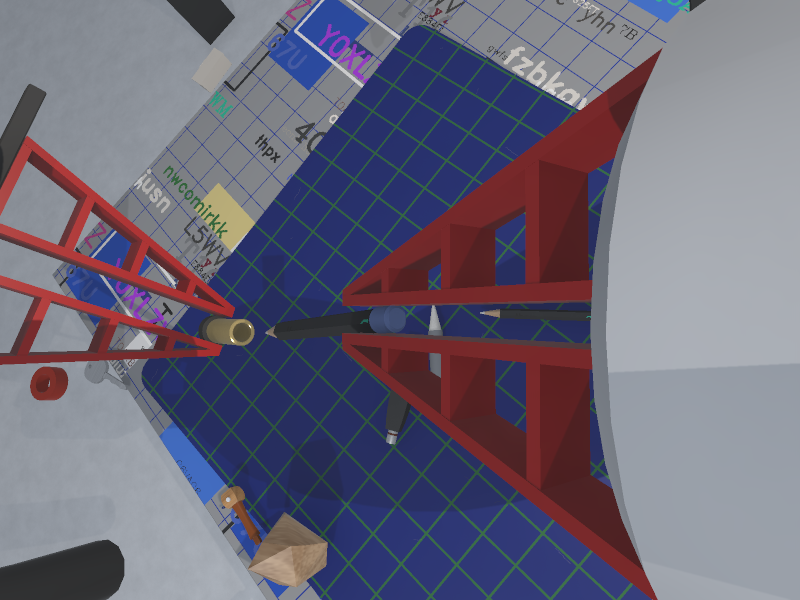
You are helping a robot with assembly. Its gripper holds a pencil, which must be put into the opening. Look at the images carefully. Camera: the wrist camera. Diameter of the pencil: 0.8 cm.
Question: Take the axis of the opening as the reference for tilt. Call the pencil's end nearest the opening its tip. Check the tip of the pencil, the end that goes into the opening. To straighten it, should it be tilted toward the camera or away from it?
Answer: Toward the camera
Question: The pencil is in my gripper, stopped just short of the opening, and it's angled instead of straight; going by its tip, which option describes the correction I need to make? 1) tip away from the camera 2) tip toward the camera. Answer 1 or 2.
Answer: 2
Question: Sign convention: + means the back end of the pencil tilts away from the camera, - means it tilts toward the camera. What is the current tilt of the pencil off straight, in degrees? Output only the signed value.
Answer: -5.2
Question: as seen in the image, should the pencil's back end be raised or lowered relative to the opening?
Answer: it should be lowered.
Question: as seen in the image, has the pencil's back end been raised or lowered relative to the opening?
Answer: it's been raised.
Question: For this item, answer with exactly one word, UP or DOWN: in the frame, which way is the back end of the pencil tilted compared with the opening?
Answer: UP
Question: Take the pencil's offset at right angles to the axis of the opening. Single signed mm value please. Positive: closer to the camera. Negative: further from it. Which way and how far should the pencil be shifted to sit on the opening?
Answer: 3.5
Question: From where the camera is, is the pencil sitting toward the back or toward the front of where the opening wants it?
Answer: back
